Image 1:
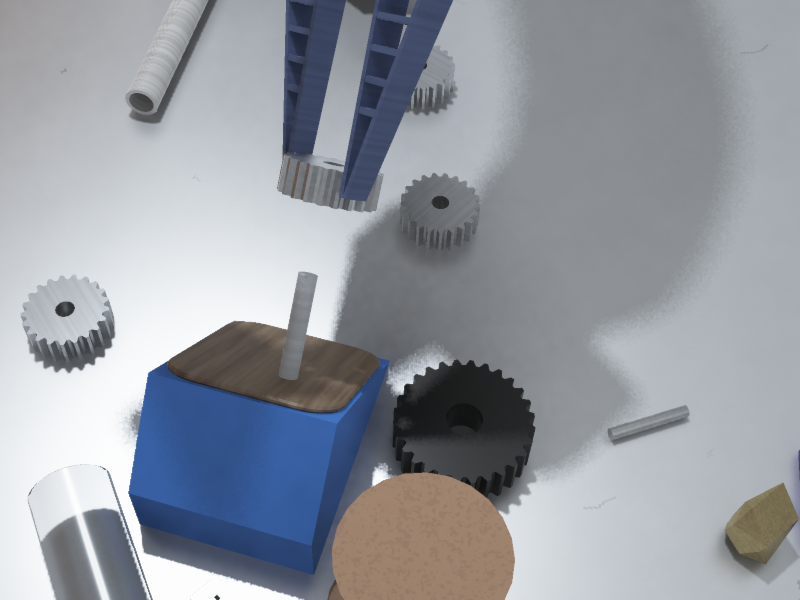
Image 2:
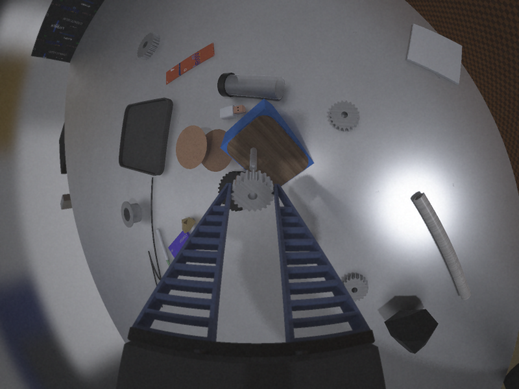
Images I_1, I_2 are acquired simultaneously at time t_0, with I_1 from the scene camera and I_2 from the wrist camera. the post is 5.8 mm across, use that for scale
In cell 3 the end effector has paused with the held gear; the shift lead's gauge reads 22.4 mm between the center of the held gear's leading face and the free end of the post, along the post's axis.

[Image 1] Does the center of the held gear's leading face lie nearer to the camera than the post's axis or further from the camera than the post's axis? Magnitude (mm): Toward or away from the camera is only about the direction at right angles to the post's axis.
further, 1 mm
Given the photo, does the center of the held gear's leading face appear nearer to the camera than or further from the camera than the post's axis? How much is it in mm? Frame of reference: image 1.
further, 1 mm
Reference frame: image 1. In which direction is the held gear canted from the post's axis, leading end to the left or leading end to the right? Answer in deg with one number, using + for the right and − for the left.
-0.4
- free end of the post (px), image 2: [253, 168]
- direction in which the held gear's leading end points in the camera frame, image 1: [-0.21, 0.95, 0.22]
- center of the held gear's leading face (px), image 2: [252, 186]
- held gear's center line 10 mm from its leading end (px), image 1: [333, 165]
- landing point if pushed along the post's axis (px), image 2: [253, 169]
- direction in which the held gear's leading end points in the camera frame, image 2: [-0.01, -0.63, 0.77]
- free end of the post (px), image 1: [308, 274]
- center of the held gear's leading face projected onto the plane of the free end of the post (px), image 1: [312, 274]
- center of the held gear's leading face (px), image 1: [326, 199]
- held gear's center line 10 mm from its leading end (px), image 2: [252, 195]
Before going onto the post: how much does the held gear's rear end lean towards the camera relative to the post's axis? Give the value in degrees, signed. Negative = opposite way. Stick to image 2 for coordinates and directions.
-0.4
